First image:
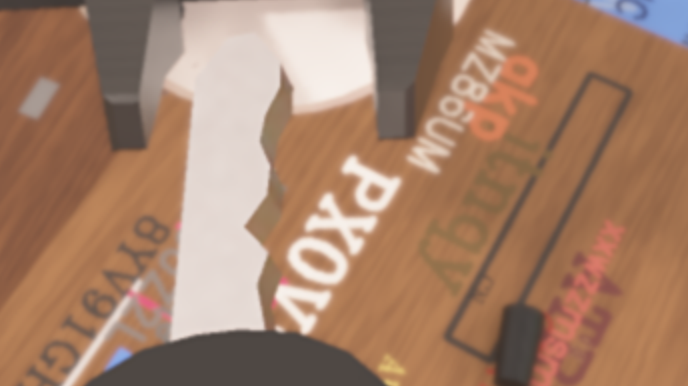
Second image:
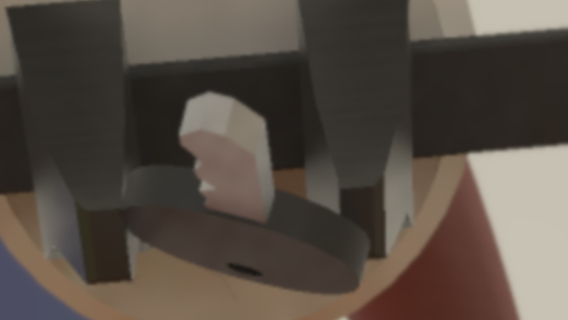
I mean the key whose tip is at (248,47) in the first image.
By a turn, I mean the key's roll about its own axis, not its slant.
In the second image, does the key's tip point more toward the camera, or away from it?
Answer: Toward
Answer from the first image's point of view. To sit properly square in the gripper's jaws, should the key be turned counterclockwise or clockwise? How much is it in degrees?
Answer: 20° clockwise
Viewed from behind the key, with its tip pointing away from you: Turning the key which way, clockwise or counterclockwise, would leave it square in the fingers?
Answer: Clockwise
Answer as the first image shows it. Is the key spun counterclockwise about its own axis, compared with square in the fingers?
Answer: Yes
